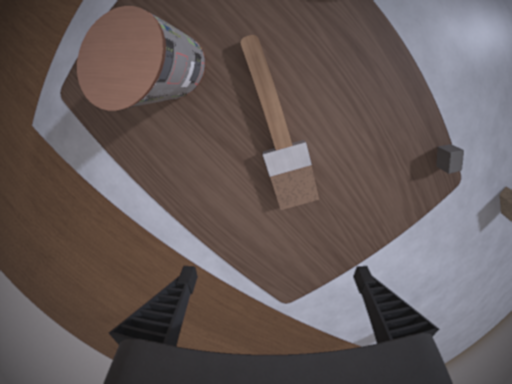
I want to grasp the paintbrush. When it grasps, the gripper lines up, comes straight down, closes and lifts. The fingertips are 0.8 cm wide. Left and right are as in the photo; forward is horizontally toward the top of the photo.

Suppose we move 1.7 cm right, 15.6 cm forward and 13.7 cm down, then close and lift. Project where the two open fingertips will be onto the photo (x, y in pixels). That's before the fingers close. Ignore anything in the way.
[238, 45] and [340, 50]

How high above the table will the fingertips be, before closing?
0.6 cm

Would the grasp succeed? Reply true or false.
true

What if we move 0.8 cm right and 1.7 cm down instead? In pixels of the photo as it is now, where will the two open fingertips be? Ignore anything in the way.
[212, 256] and [356, 255]

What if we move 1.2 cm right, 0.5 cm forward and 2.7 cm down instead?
[220, 241] and [359, 241]

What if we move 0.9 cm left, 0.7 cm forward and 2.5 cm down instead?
[191, 240] and [335, 242]

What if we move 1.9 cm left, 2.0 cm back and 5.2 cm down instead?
[193, 245] and [311, 248]
